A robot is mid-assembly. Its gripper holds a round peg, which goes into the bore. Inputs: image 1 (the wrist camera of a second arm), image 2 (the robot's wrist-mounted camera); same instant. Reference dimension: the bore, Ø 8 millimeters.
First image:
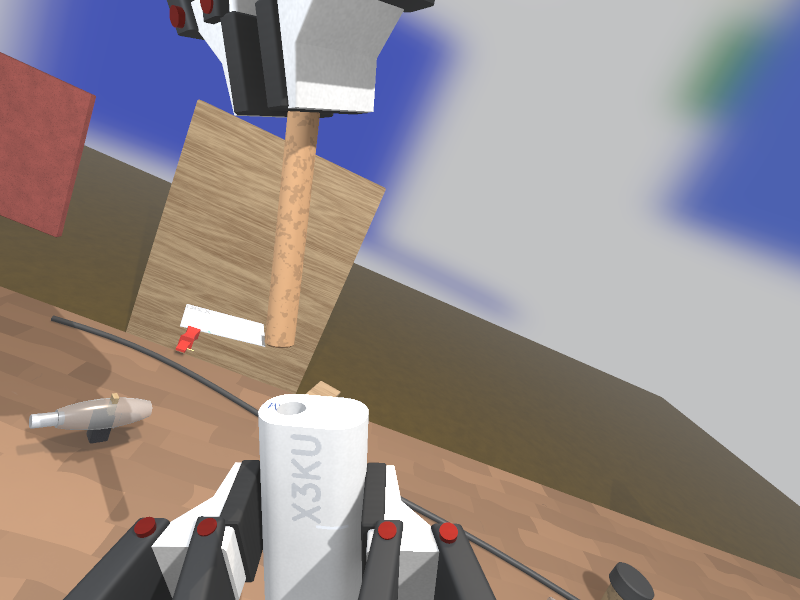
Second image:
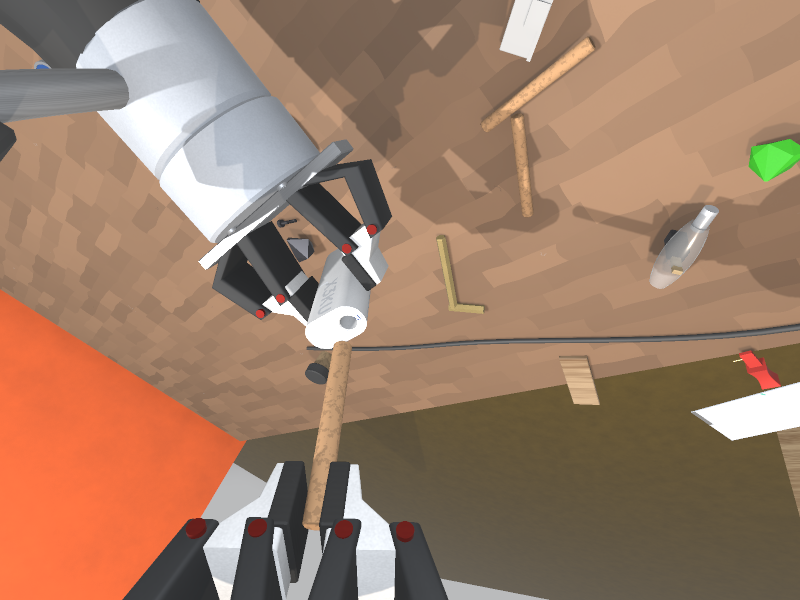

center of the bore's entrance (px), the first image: x=291, y=406
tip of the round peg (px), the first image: x=279, y=344
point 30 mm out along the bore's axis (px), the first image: x=289, y=303
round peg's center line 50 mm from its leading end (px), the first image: x=300, y=149
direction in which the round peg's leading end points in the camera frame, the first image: [-0.14, 0.98, 0.14]
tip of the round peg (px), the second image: x=342, y=345
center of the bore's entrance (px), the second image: x=348, y=323
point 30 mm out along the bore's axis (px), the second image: x=340, y=370
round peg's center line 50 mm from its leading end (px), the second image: x=324, y=464
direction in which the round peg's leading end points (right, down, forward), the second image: [0.02, -0.68, 0.73]
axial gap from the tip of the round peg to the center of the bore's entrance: 19.5 mm
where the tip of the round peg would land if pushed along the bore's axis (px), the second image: x=348, y=316
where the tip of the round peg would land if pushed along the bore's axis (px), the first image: x=280, y=411

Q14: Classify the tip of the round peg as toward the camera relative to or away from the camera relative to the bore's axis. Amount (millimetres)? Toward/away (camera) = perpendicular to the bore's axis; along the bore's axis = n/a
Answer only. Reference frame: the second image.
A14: toward, 3.5 mm

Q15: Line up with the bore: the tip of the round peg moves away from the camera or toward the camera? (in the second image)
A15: away

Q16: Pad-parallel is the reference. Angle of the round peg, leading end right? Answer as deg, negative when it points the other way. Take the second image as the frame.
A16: 1

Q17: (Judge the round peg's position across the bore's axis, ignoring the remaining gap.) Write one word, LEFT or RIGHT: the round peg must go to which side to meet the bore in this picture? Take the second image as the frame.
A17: RIGHT

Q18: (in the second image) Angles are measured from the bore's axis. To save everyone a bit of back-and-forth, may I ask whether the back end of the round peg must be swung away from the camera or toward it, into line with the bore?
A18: Toward

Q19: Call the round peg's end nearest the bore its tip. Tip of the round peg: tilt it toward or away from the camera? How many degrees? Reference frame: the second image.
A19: Away, 8°

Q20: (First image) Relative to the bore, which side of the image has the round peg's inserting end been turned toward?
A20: Left

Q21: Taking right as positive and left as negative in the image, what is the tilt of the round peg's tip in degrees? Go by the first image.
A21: -7°

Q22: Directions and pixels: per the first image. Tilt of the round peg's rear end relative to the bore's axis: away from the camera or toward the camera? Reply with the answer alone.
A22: away

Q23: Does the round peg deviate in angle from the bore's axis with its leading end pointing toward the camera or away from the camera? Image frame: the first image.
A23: toward

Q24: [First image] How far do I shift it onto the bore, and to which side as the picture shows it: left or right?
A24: 2.8 mm to the right
